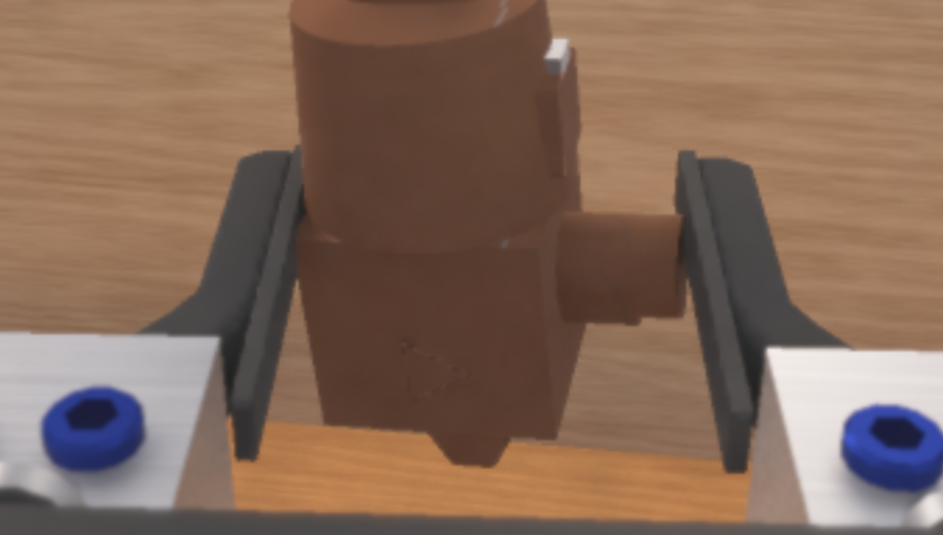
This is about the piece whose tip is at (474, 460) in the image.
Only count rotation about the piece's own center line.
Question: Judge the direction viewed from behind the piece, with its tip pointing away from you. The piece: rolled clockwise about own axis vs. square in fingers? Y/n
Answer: Yes
